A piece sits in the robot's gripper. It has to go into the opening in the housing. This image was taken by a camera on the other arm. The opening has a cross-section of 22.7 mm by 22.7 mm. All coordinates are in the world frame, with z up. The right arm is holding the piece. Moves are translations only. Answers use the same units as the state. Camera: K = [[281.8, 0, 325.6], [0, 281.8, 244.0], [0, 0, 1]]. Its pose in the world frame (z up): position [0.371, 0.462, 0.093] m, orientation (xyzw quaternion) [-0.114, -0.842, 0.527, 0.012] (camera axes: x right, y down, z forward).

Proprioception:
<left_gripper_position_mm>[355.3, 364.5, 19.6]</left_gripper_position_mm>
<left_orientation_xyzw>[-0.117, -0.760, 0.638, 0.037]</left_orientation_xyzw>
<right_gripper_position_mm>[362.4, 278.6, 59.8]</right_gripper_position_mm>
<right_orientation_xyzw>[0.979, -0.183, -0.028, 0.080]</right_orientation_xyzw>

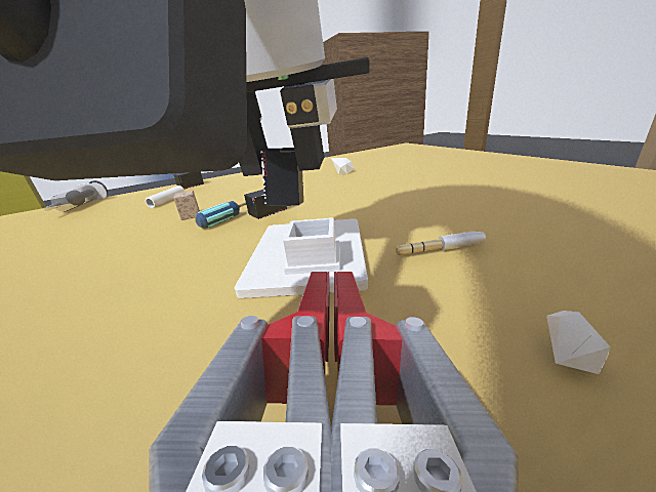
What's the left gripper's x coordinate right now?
355.3 mm

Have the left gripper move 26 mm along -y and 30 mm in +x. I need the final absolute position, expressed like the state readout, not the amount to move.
[385.3, 338.5, 19.6]
